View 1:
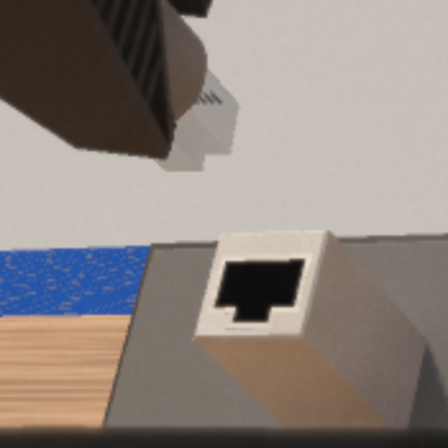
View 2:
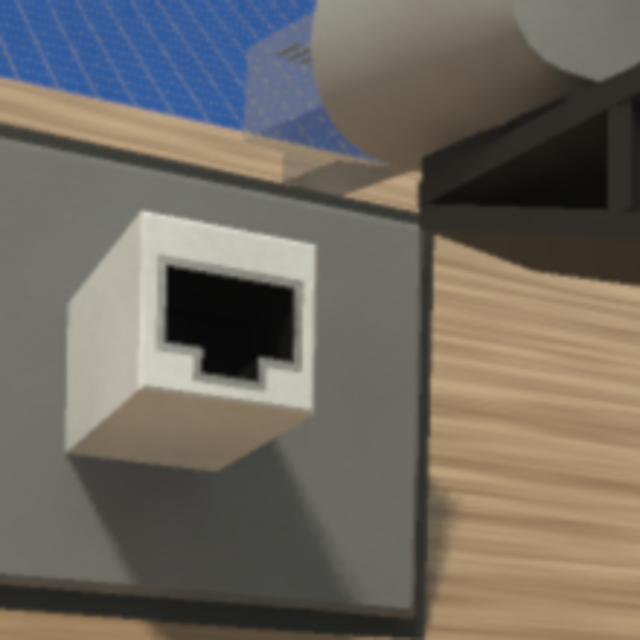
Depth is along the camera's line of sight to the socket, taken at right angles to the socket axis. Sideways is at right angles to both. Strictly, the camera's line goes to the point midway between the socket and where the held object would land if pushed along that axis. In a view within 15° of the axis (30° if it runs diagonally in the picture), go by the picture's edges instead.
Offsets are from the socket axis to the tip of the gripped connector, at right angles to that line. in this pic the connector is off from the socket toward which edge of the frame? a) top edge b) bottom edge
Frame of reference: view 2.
a
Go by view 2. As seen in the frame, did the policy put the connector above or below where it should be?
Above
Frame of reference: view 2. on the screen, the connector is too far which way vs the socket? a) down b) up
b
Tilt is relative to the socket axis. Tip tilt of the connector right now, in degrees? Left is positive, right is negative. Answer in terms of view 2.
+7°
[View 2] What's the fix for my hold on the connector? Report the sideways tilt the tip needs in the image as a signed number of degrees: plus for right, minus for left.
7°
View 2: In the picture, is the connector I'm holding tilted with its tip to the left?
Yes
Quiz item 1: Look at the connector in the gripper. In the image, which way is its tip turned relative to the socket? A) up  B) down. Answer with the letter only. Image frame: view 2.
A
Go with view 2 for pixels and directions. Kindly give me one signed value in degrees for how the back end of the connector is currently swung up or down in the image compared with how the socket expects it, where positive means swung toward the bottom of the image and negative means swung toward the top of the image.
+7°
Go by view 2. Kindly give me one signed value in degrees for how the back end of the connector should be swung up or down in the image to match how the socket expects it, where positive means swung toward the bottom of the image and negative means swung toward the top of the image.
-7°
